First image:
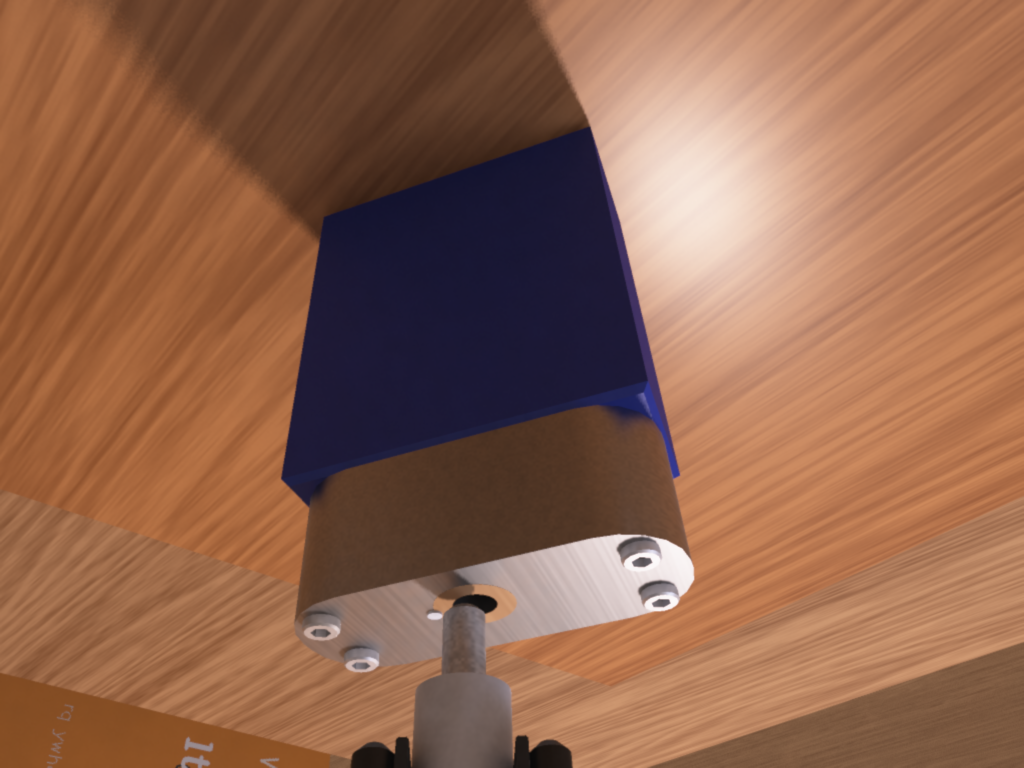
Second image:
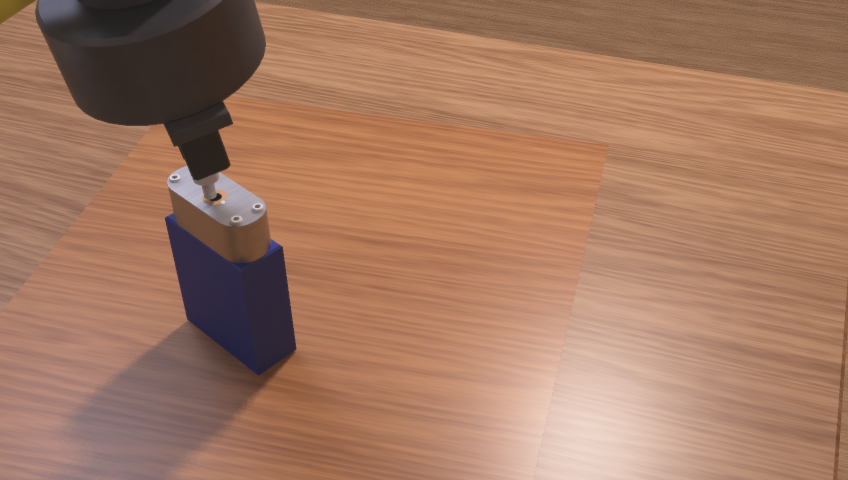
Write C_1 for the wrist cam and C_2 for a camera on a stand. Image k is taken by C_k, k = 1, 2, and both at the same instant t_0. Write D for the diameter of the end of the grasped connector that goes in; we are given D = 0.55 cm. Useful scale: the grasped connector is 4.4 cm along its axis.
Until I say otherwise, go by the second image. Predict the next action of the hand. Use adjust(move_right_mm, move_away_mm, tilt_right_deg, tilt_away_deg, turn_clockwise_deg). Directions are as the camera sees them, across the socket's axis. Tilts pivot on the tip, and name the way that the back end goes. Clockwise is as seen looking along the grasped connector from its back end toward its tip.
adjust(1.8, 1.8, 1, 2, 0)

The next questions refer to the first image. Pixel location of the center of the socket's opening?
(475, 604)

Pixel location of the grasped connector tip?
(464, 610)

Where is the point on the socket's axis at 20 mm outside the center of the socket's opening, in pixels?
(479, 760)

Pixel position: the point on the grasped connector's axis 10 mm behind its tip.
(463, 685)

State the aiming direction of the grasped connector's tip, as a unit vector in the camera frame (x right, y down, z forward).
[-0.03, -0.72, 0.69]

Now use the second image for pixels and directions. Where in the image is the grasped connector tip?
(210, 196)

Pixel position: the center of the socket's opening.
(214, 197)

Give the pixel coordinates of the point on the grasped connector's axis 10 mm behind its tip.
(206, 179)

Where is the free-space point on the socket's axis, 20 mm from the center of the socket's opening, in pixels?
(208, 160)

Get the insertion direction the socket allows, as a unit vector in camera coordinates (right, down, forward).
[0.02, 0.77, 0.64]

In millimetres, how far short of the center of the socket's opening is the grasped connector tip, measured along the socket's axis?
1.9 mm

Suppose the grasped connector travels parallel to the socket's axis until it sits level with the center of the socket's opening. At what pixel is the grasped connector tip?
(211, 200)

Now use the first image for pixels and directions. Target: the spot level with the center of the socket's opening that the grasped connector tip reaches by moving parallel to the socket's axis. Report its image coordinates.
(464, 597)
